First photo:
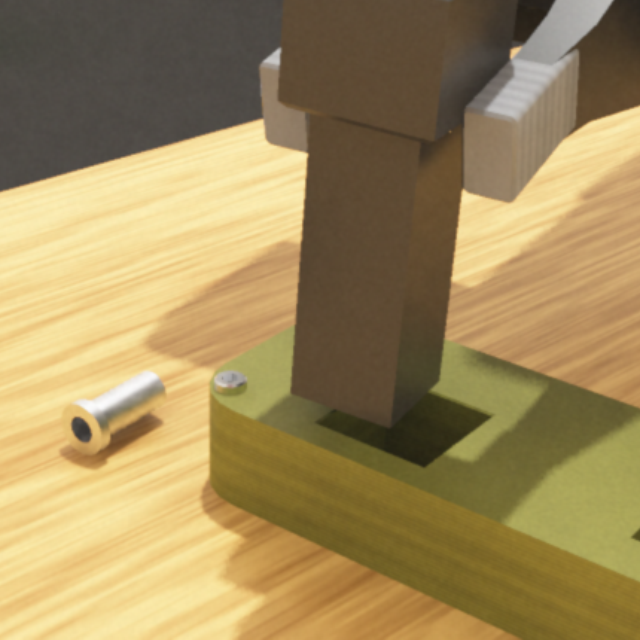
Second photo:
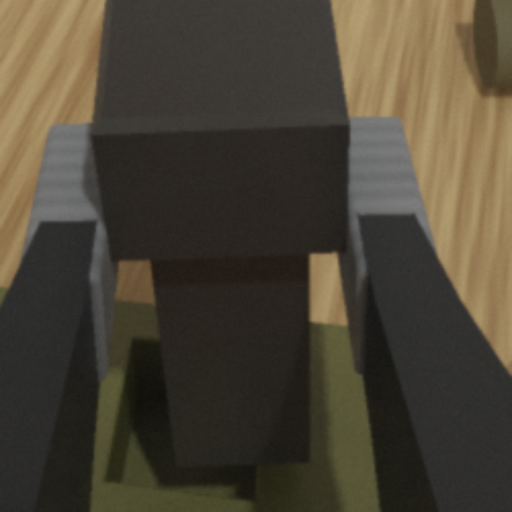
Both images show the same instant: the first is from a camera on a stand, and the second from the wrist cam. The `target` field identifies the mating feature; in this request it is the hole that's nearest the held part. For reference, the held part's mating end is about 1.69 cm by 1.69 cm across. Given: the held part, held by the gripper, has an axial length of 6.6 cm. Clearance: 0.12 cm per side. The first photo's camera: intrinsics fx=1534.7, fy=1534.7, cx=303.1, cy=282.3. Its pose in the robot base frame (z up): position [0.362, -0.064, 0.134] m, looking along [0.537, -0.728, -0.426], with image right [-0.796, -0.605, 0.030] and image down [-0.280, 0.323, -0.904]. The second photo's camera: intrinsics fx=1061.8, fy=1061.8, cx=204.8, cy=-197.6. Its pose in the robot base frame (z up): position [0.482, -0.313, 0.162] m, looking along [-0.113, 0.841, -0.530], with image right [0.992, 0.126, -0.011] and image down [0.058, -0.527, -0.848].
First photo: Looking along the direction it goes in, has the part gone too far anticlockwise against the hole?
Yes

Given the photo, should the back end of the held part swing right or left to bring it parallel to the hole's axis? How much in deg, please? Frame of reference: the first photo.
2 deg left

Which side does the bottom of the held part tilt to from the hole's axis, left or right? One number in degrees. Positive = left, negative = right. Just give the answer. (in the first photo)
2

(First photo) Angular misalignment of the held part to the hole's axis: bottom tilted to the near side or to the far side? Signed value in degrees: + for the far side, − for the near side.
1

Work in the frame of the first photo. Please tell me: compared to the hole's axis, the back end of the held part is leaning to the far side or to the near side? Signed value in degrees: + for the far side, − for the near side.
-1

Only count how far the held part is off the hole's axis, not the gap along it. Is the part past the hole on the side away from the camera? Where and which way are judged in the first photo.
Yes

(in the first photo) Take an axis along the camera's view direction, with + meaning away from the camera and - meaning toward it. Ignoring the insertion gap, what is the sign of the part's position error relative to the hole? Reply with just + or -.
+

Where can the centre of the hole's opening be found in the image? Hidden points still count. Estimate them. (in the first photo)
(405, 418)

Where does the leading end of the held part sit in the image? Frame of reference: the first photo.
(365, 387)

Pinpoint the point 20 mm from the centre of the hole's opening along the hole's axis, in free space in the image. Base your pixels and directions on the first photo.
(413, 299)

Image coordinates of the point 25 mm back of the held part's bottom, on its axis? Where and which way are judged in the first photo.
(380, 238)

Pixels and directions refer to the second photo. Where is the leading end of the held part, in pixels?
(241, 397)

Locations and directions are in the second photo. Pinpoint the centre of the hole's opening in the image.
(189, 413)

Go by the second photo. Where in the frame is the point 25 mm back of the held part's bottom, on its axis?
(233, 282)

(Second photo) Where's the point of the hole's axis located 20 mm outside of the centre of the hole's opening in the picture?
(186, 325)

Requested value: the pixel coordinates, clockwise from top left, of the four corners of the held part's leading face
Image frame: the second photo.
(178, 339), (299, 334), (310, 462), (176, 467)

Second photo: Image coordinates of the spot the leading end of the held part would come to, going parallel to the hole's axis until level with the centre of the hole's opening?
(240, 411)

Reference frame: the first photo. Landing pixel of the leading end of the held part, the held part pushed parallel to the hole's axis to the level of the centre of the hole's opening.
(364, 406)

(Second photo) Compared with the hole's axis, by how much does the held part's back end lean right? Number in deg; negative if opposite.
-2

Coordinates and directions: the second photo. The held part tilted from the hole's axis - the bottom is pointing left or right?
Right
